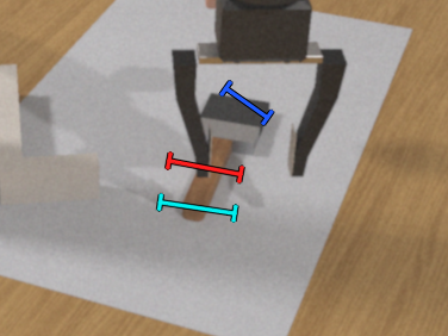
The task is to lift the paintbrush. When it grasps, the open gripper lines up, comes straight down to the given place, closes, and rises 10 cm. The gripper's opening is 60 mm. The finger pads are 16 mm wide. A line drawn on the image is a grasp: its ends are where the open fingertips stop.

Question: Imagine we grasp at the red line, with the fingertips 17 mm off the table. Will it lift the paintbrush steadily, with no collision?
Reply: No
